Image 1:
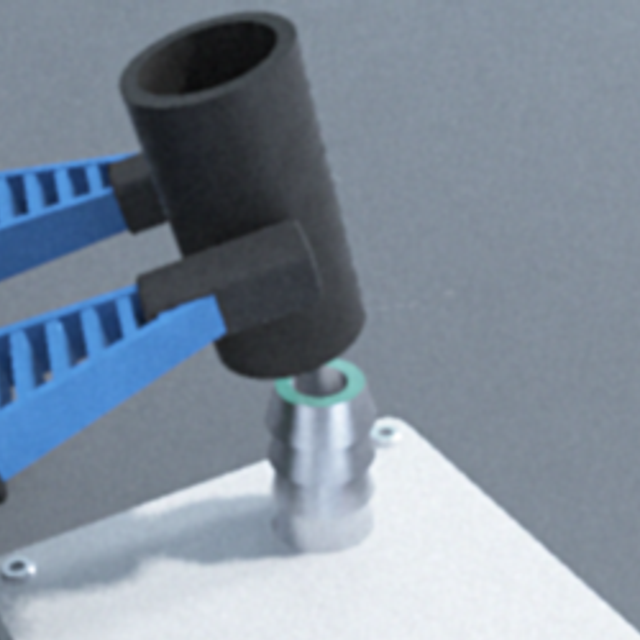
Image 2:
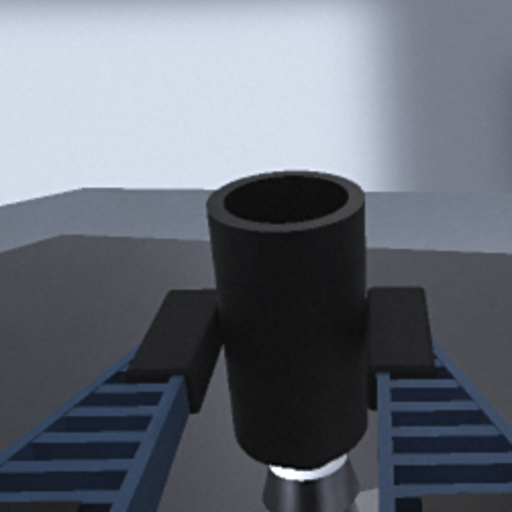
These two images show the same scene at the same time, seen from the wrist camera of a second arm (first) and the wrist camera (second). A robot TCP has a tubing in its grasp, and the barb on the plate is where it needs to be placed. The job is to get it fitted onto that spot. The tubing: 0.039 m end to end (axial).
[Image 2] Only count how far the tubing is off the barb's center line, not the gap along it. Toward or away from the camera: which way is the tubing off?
Toward the camera
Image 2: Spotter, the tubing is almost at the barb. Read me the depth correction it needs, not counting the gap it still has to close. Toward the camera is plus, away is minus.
-4 mm
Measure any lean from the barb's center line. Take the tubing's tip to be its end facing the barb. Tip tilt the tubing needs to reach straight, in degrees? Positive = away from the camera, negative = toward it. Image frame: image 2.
-13°
